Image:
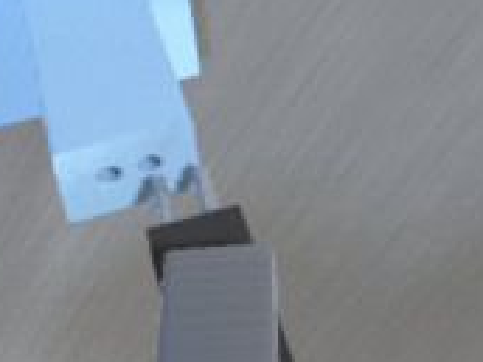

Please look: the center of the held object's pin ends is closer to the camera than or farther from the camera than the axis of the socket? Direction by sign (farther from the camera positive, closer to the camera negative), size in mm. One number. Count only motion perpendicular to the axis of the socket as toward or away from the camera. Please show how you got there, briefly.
Tip at (178, 174), socket at (129, 171)
Gap along the axis ≈ 1.7 mm
Pushed straight in, it lands at (174, 164)
Its miss has a component of 8.0 px farther from the camera
Scale that way ≈ 5.65 px/mm
Offset = 8.0 / 5.65 = 1.4 mm
=> +1.4

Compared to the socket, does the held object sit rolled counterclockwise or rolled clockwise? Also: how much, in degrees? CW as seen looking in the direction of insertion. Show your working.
Across its tip, its midline runs from (150, 182) to (205, 167)
Matched to the socket, that would run from (150, 182) to (205, 167)
So it's rolled about 0°
=> 0°

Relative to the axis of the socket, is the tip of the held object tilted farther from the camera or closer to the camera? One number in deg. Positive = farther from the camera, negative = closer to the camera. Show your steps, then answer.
If it were straight, the held object would be seen about 48° from end-on
It's seen about 51° from end-on
Its back end leans 51 - 48 = 3° farther from the camera, so its tip points closer to the camera
=> -3

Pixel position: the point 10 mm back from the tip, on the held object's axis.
(197, 240)

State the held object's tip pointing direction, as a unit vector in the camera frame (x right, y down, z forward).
[-0.26, -0.60, 0.76]

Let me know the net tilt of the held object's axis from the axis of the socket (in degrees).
4°
